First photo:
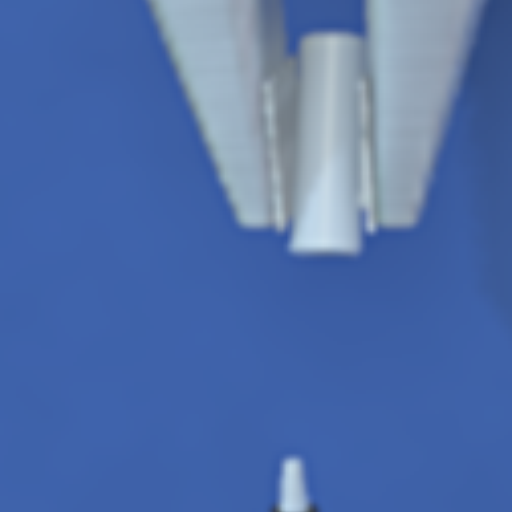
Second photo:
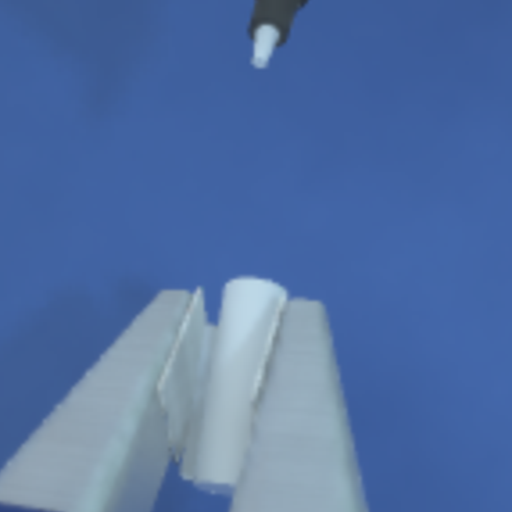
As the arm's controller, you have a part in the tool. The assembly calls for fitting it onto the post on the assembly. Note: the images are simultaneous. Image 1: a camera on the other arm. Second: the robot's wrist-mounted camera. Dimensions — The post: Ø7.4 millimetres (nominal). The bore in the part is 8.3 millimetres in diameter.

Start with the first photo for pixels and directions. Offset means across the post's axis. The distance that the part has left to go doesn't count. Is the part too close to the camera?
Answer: No.

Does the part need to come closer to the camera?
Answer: Yes.

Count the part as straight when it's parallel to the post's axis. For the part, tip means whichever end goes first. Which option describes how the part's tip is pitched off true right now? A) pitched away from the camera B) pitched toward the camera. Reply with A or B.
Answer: B

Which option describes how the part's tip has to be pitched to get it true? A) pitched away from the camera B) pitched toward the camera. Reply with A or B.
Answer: A

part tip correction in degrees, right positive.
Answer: 2

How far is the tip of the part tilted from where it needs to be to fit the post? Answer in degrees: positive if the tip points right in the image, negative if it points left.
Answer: -2°
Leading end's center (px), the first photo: (325, 252)
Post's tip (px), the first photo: (292, 461)
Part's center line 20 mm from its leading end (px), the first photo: (330, 125)
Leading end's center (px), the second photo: (257, 290)
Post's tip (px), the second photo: (259, 62)
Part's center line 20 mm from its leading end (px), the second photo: (239, 406)
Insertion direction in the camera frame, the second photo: [0.10, -0.83, 0.55]
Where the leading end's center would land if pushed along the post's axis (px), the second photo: (283, 169)
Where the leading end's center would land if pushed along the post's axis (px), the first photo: (326, 413)
